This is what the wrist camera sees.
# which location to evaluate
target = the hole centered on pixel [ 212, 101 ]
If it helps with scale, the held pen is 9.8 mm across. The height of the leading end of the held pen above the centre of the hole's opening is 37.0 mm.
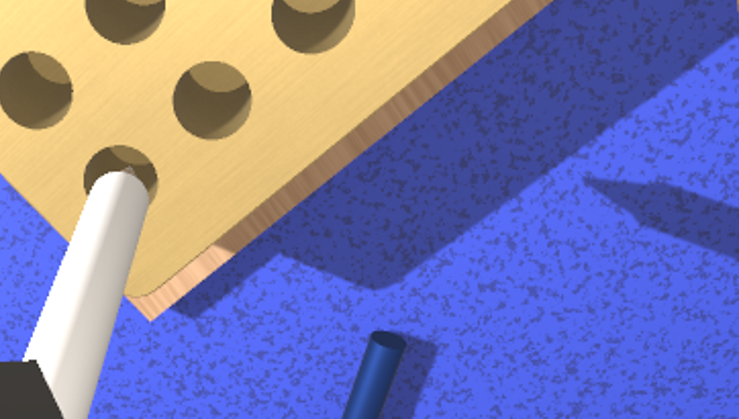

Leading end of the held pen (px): (130, 169)
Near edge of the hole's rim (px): (223, 62)
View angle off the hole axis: 17°
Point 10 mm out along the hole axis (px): (208, 116)
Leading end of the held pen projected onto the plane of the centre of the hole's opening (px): (152, 105)
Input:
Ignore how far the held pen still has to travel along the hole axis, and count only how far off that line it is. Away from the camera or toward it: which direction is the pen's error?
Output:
Away from the camera.
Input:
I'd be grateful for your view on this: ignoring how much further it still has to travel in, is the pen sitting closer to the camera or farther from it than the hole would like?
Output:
farther
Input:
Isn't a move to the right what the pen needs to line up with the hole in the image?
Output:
Yes
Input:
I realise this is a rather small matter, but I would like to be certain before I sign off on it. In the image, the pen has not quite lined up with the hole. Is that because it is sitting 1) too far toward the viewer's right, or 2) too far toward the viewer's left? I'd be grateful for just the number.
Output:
2
